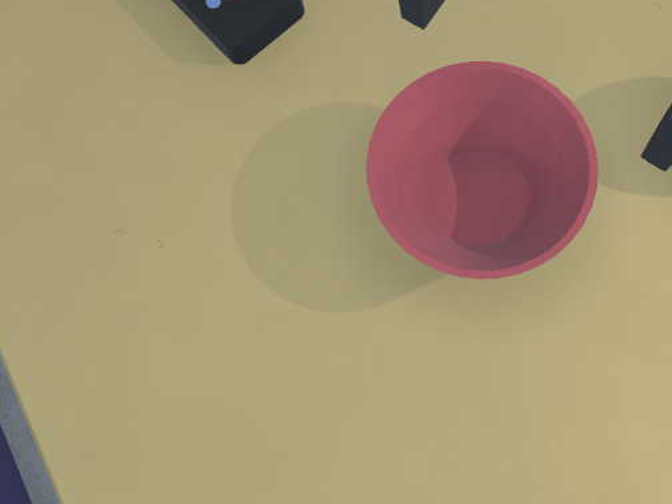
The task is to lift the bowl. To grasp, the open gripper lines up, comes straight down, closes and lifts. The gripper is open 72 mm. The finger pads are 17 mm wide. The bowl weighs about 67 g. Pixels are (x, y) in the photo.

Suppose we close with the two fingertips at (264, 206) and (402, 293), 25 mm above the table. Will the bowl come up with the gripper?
No.
